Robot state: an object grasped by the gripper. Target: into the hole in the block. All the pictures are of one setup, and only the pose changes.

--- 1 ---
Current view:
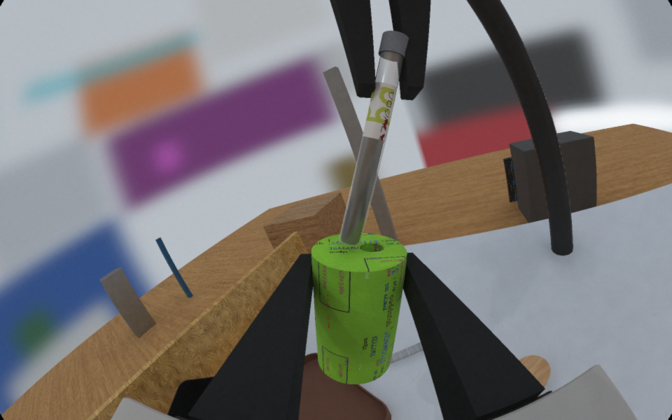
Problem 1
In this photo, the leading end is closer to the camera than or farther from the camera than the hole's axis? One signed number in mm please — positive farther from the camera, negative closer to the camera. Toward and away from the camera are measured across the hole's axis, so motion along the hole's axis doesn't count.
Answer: -7

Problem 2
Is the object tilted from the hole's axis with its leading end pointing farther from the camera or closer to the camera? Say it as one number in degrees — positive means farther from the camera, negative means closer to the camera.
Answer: 0

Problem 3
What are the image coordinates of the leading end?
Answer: (349, 242)

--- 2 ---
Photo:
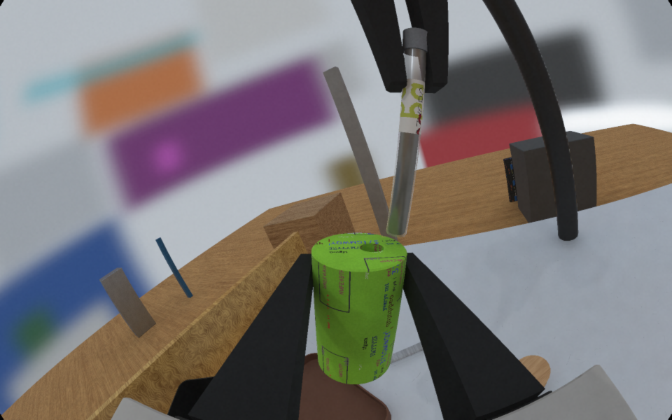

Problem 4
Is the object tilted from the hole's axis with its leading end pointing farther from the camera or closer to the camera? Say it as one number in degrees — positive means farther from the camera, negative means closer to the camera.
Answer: 3

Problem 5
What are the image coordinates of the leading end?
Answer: (395, 233)

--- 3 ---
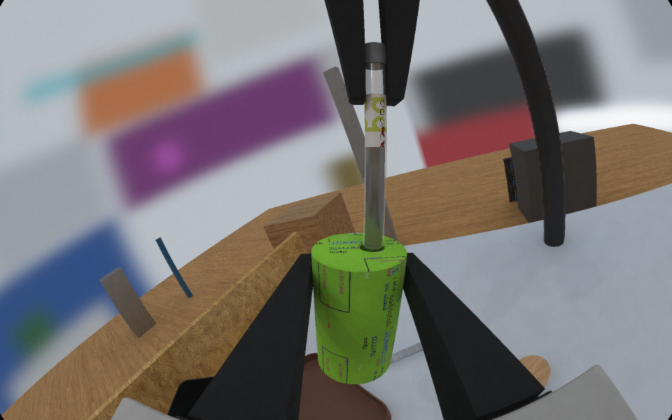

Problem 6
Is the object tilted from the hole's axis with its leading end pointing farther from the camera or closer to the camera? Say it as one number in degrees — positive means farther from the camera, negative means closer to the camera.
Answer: 0

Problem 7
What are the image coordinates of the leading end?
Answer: (373, 246)

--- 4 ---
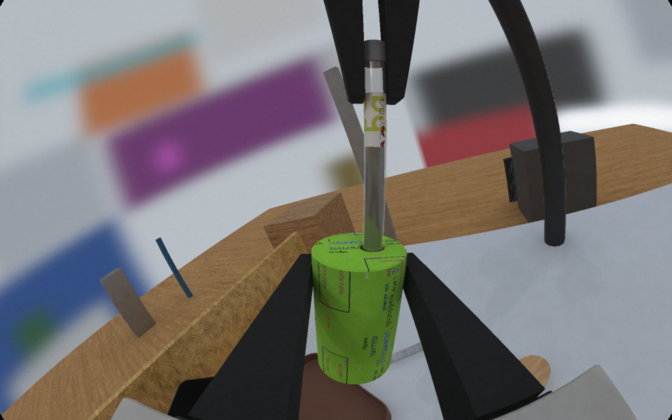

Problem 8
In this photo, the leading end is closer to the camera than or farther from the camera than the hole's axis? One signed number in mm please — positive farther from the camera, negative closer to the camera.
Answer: -2

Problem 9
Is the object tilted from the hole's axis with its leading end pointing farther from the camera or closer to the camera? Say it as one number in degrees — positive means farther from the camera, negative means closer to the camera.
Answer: 1

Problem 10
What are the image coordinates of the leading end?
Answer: (372, 247)

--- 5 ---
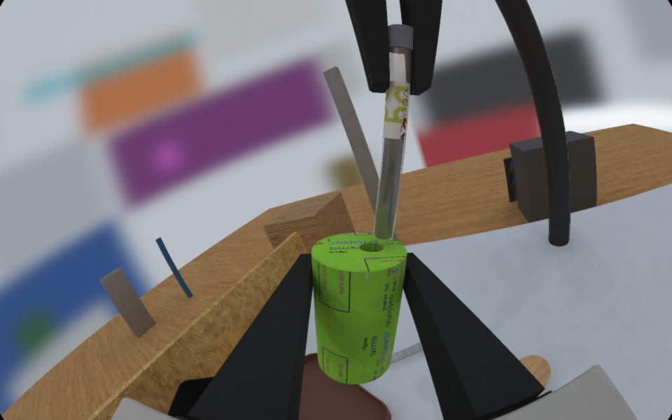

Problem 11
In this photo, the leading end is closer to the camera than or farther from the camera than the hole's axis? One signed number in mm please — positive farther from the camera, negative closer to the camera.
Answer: 1

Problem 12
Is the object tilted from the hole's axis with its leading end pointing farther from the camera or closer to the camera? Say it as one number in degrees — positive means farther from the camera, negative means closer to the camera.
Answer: 8

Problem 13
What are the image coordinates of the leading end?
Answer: (382, 237)

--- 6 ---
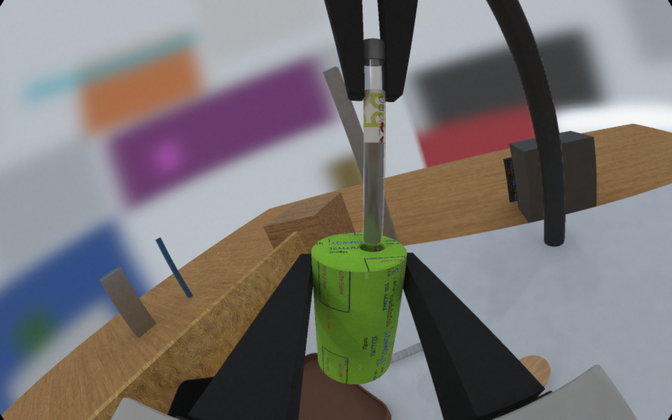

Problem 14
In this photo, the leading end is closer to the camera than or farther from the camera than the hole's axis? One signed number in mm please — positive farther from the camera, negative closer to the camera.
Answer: 0

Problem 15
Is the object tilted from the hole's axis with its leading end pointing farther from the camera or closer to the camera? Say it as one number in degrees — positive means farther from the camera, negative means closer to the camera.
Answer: 0

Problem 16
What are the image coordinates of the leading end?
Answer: (372, 242)

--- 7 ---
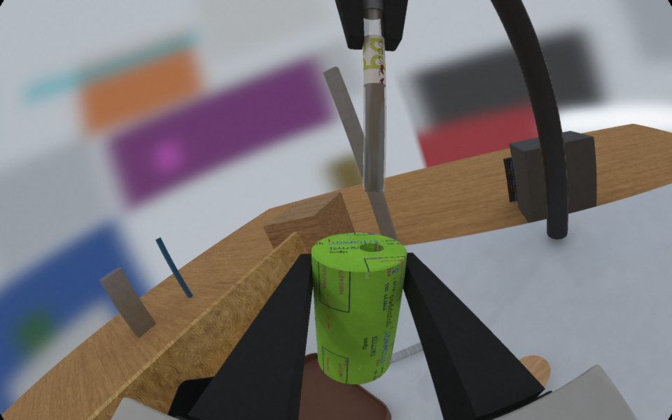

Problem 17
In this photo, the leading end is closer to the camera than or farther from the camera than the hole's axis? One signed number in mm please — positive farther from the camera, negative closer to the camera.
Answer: -3

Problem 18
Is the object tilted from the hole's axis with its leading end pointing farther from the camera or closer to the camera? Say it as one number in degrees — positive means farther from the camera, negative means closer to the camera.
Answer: 0

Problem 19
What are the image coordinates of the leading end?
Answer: (373, 190)

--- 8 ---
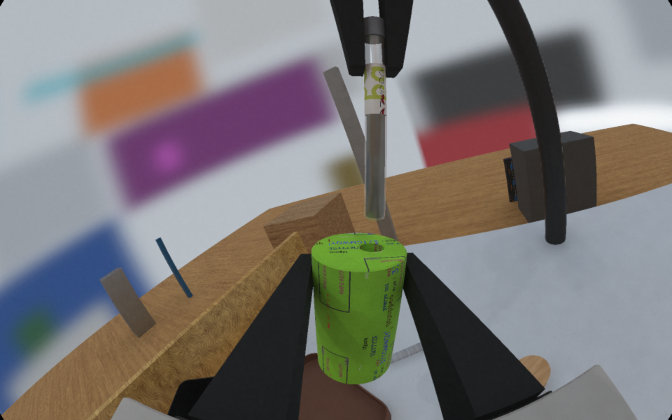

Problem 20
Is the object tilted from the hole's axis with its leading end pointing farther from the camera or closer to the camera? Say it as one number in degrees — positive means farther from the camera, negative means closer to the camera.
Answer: 0

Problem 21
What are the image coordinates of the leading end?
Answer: (374, 217)
